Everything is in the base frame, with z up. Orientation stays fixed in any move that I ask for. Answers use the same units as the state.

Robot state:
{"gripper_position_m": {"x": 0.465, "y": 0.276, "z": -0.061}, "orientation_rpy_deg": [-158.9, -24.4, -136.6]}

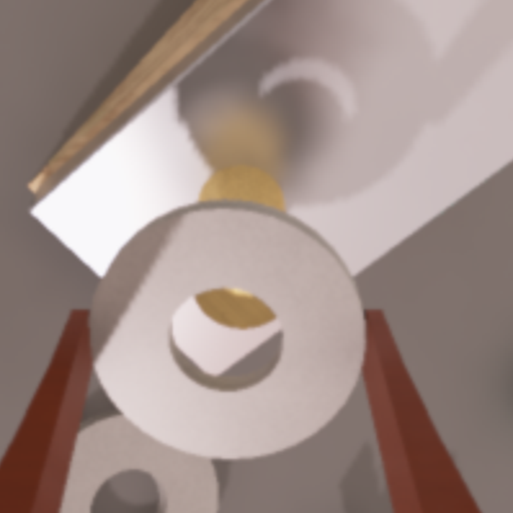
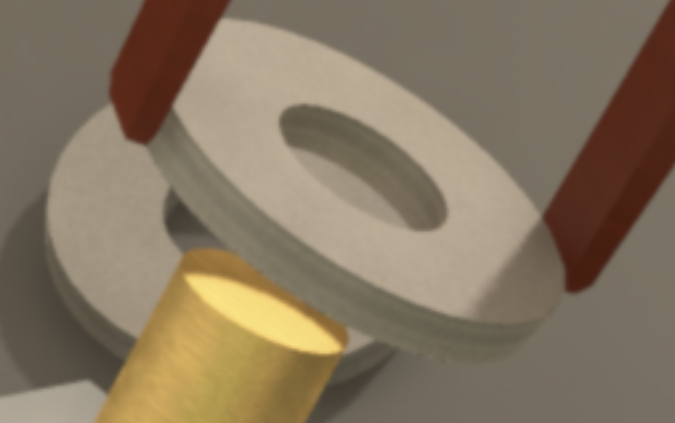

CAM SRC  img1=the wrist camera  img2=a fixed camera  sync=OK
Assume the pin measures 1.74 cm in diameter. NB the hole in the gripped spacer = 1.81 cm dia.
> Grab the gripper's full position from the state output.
{"x": 0.465, "y": 0.276, "z": -0.061}

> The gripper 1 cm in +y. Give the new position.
{"x": 0.465, "y": 0.286, "z": -0.061}
